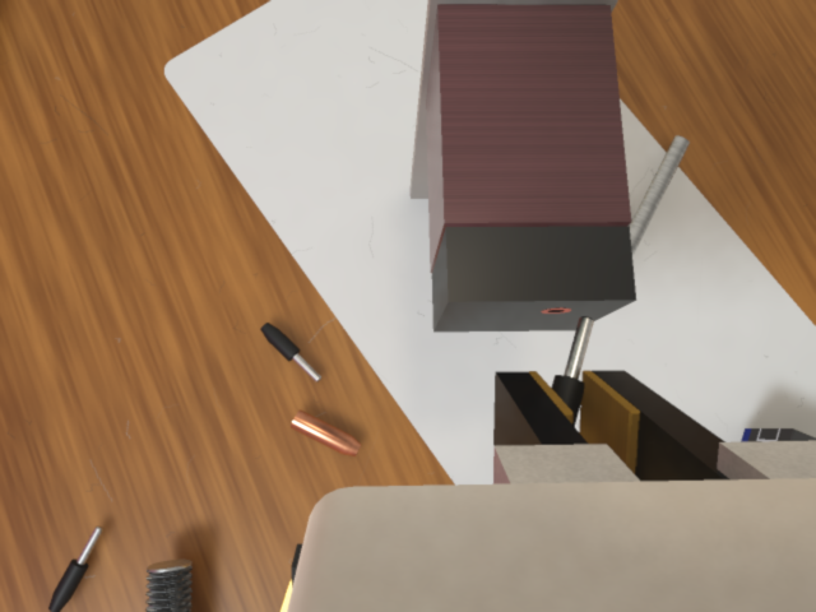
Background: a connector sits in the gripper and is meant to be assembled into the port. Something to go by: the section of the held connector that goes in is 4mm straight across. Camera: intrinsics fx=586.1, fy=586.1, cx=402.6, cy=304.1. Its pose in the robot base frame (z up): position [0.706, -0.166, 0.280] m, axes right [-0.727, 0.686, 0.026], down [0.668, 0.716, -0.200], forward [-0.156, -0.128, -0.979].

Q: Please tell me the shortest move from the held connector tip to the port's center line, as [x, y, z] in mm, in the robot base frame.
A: [4.7, -4.3, -6.8]
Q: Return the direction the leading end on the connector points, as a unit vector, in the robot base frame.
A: [-0.89, -0.46, -0.03]
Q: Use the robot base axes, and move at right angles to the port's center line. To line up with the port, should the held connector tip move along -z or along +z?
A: -z
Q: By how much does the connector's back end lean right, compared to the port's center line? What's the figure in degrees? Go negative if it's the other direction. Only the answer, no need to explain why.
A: -18
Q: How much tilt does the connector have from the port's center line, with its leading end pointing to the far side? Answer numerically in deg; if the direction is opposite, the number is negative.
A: 8
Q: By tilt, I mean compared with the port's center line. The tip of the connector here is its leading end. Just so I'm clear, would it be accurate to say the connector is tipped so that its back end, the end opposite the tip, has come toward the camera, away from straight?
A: Yes
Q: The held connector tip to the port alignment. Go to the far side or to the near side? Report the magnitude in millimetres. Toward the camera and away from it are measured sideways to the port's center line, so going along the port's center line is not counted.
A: 4.5 mm to the far side
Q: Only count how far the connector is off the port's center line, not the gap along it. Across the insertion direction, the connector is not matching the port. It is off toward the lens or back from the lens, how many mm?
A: Toward the lens, 4.5 mm.
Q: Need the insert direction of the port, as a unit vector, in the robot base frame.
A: [-0.68, -0.74, 0.00]
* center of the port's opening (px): (556, 310)
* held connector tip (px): (587, 318)
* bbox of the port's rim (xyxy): [547, 309, 564, 312]
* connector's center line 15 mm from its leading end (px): (573, 369)
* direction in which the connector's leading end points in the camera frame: [0.32, -0.92, 0.23]
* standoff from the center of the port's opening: 3.4 mm
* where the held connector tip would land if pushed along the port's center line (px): (586, 306)
